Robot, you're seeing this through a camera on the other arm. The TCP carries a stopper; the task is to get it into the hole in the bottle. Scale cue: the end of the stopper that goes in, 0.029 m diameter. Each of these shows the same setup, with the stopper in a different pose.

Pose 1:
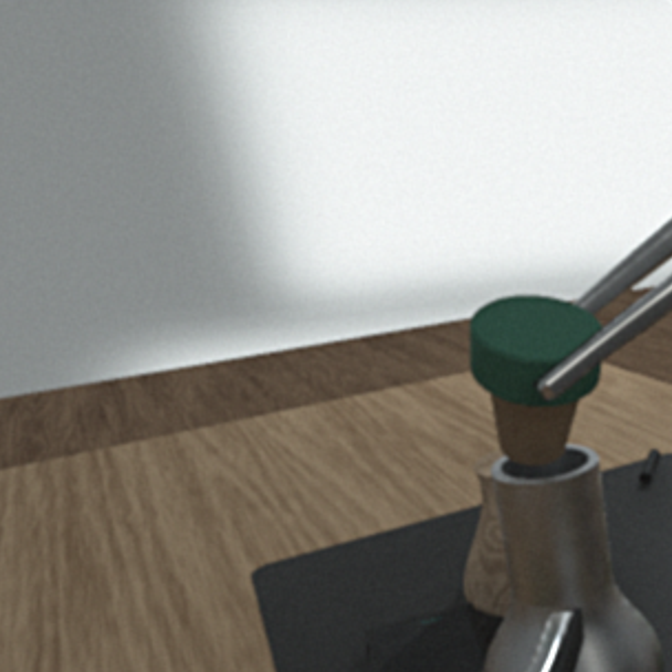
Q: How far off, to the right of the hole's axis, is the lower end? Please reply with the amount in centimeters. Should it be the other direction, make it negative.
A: -0.33
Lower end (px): (532, 444)
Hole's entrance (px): (545, 462)
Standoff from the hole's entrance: 0.51 cm

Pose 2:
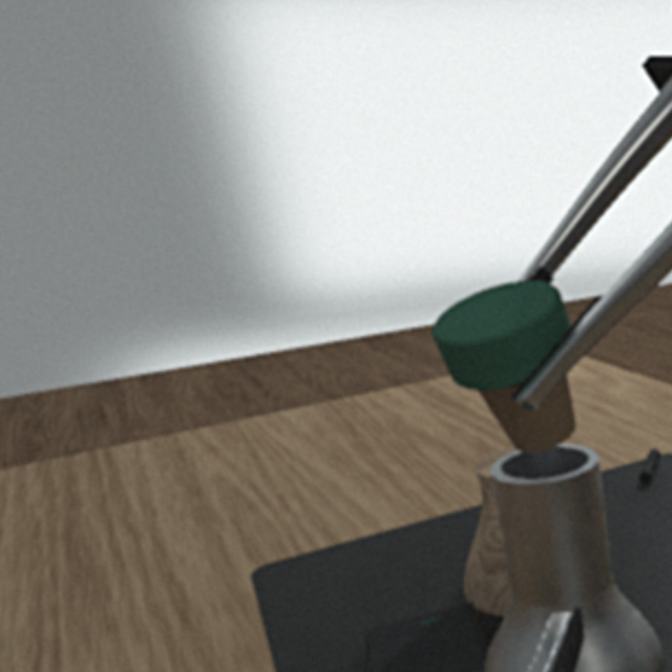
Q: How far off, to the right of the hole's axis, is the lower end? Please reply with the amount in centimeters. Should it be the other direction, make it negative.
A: 0.11
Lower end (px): (544, 432)
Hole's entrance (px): (545, 462)
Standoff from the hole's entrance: 0.96 cm

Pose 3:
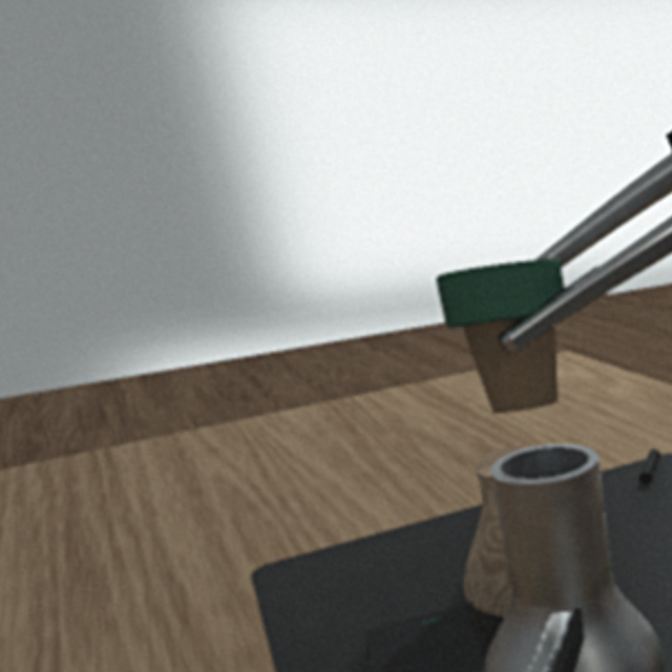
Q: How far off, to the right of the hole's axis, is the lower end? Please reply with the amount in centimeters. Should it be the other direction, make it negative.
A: -0.38
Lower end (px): (525, 406)
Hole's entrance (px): (545, 462)
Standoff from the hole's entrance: 1.73 cm

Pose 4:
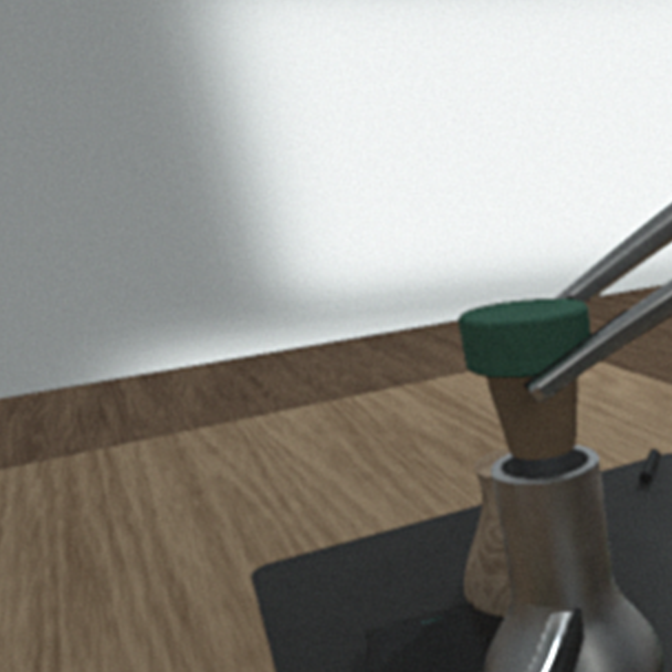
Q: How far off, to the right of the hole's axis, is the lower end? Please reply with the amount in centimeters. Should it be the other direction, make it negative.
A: 0.00
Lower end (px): (543, 447)
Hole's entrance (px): (545, 462)
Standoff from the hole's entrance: 0.54 cm

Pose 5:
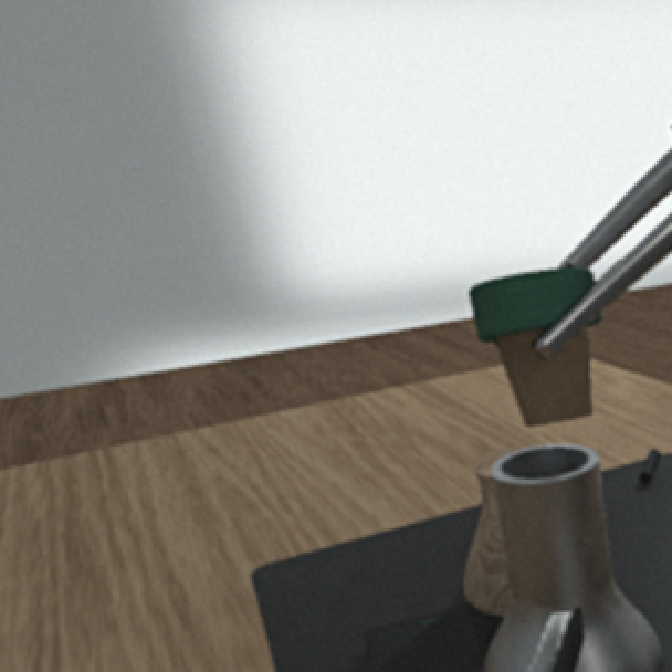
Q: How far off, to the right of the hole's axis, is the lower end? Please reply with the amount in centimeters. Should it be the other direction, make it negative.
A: 0.65
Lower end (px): (559, 420)
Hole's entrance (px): (545, 462)
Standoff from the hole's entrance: 1.43 cm

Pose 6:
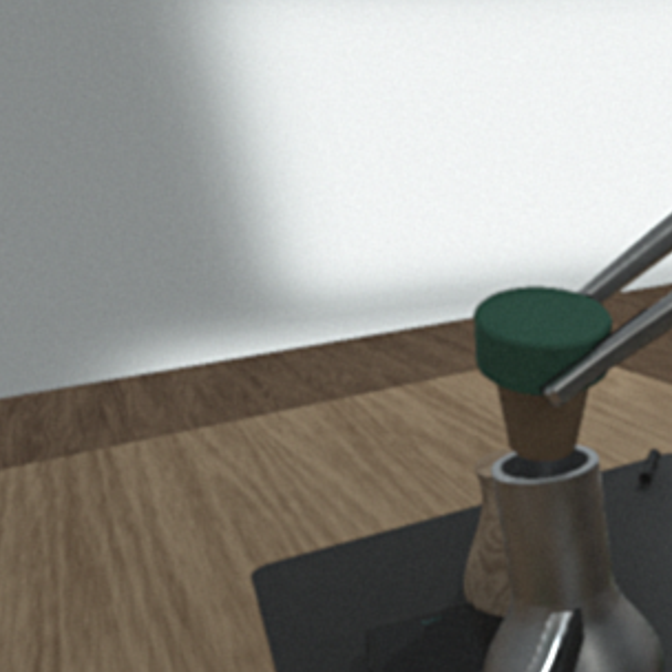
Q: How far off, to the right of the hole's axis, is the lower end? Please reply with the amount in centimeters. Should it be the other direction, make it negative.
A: 0.02
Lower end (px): (542, 441)
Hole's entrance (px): (545, 462)
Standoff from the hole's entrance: 0.83 cm

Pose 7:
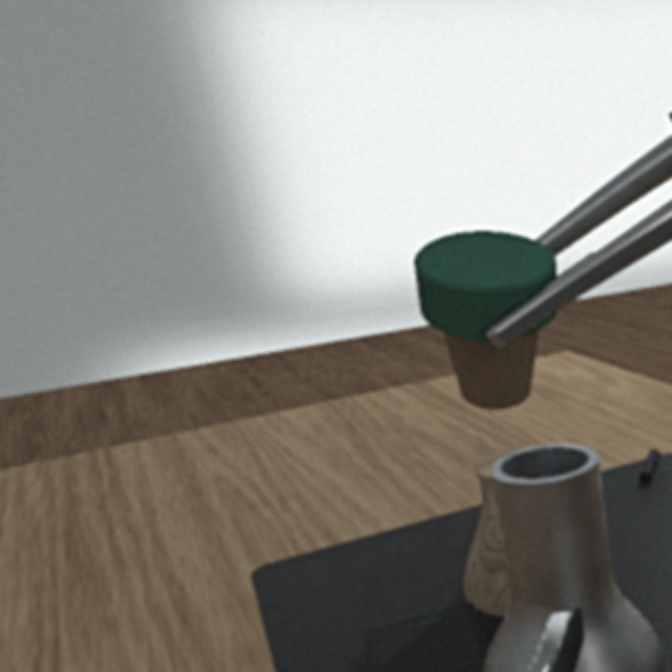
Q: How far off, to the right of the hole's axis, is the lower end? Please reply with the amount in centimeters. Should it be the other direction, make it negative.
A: -1.23
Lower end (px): (496, 390)
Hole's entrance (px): (545, 462)
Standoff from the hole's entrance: 2.57 cm

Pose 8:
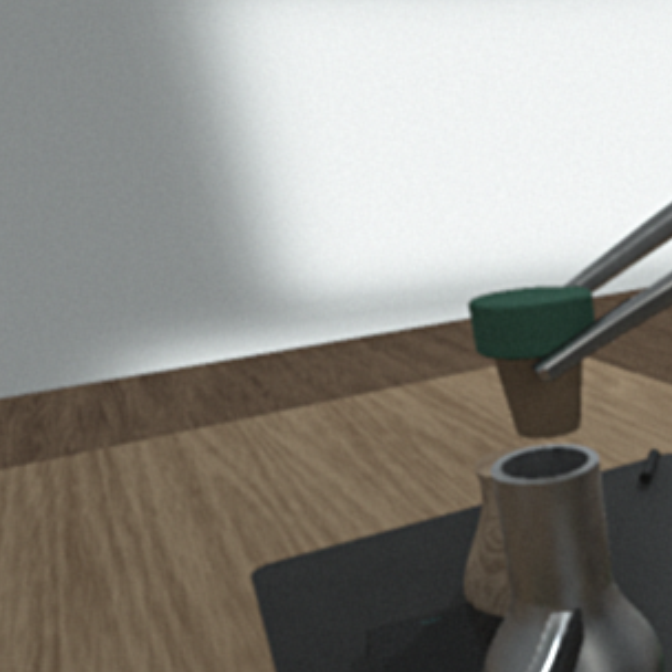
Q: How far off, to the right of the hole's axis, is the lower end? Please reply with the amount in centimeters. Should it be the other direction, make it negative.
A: 0.29
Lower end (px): (548, 428)
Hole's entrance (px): (545, 462)
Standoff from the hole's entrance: 0.75 cm
